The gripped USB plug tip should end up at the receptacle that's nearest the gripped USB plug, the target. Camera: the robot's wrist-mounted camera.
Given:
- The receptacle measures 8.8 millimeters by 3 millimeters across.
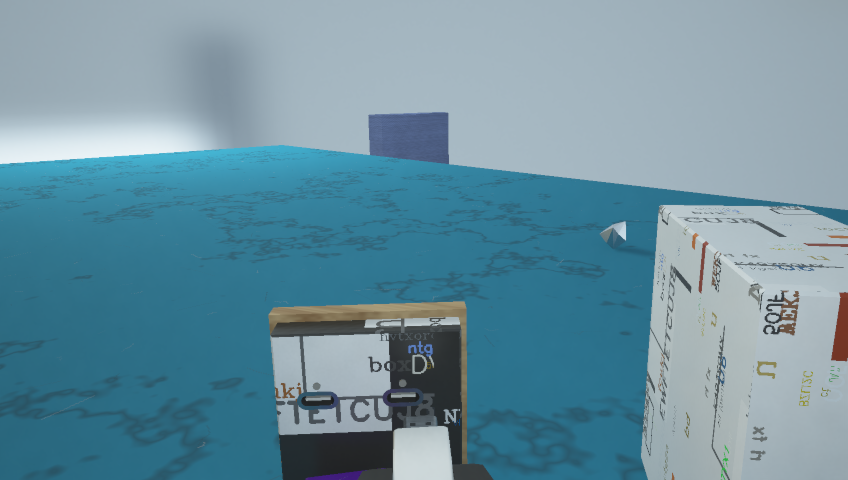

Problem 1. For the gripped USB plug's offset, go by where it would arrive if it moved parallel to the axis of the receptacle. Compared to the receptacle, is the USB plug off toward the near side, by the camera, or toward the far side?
Toward the near side, 1.3 mm.
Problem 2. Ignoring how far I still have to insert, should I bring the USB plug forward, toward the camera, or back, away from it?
I should bring it back.
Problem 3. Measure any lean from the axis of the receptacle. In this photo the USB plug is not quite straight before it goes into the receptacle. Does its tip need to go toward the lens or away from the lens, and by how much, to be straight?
Away from the lens, 4.7°
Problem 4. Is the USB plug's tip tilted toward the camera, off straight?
Yes.
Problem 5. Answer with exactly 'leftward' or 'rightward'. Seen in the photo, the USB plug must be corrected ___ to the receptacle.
leftward
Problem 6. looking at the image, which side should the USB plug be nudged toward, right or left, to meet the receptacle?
left
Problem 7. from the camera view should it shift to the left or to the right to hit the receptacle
to the left
